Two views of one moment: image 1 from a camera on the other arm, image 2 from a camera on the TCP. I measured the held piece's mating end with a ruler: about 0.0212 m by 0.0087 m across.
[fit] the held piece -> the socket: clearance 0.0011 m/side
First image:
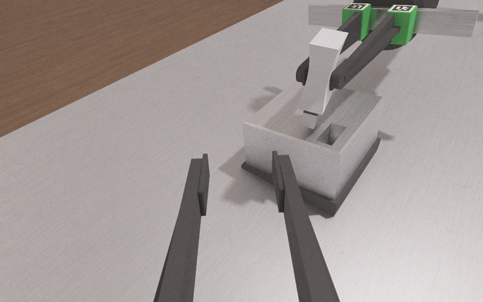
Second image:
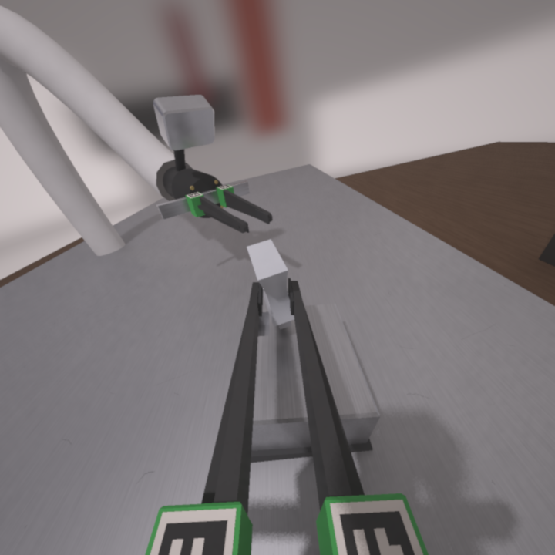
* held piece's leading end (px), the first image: (310, 120)
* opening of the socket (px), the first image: (331, 133)
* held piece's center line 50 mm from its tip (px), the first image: (328, 44)
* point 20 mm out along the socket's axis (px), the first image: (334, 106)
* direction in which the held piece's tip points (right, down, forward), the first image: [-0.08, 0.80, 0.59]
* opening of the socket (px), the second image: (262, 323)
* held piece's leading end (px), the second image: (281, 316)
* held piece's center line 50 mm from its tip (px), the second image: (266, 262)
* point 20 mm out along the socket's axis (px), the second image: (258, 303)
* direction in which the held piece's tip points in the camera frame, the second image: [0.19, 0.74, 0.64]
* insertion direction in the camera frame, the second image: [0.07, 0.82, 0.57]
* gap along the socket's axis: 5.6 mm
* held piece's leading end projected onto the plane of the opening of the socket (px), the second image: (282, 322)
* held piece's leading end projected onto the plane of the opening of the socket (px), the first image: (310, 127)
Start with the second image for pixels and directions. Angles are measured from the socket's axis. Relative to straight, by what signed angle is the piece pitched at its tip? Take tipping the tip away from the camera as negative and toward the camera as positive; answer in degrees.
-5°
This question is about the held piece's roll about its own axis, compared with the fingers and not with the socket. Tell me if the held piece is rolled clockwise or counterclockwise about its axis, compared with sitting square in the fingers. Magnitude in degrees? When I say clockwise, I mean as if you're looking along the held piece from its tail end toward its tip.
counterclockwise, 14 degrees
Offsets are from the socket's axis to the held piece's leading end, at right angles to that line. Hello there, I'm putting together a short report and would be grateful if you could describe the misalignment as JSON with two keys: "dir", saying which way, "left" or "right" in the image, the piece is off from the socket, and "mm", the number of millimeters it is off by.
{"dir": "right", "mm": 15.0}
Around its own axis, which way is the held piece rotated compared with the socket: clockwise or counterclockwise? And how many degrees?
counterclockwise, 13 degrees
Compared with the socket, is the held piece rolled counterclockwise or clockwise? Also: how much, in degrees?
counterclockwise, 13 degrees
